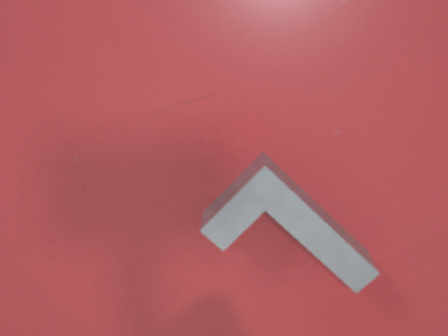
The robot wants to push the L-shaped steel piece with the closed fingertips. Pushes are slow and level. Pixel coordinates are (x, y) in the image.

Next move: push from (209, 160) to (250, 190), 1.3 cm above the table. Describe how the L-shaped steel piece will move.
It slides along with almost no turn.
